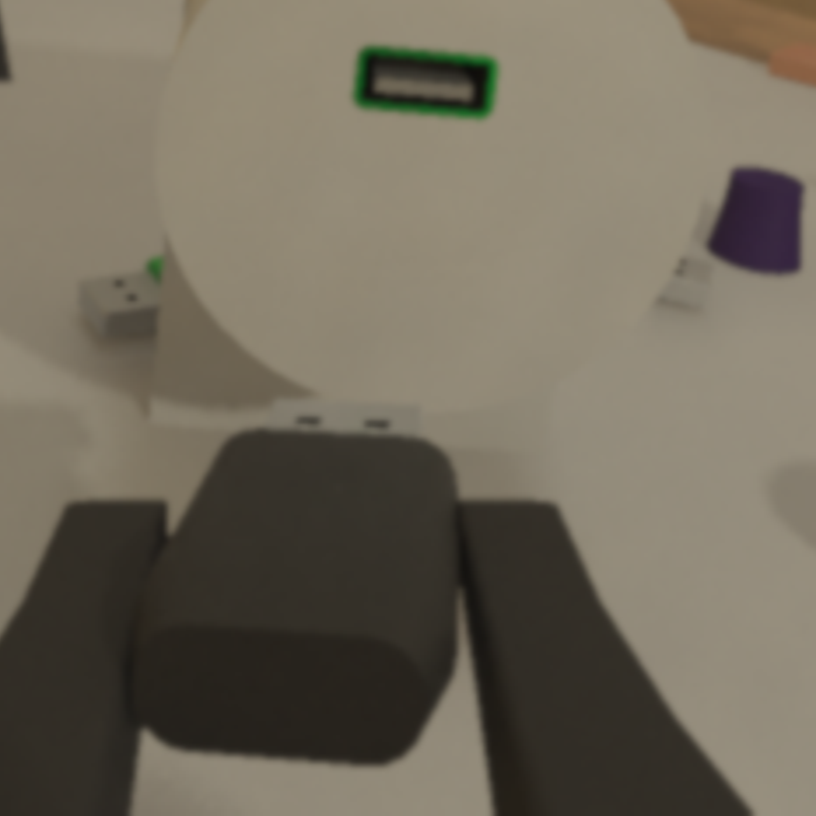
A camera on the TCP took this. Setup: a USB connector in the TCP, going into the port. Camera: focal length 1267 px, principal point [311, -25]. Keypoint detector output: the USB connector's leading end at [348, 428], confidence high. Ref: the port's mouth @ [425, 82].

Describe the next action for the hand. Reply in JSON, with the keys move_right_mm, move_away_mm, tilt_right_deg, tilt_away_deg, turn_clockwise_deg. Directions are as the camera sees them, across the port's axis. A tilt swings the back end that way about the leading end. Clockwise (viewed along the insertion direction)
{"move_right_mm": 13.3, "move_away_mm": -18.5, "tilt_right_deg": 5, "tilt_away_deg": 16, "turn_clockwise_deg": 6}
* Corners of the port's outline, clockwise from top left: [365, 52], [491, 63], [485, 112], [359, 101]
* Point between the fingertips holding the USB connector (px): [311, 525]
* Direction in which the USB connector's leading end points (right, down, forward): [0.11, 0.04, 0.99]
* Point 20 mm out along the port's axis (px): [453, 152]
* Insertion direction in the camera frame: [-0.03, -0.21, 0.98]
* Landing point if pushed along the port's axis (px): [333, 280]
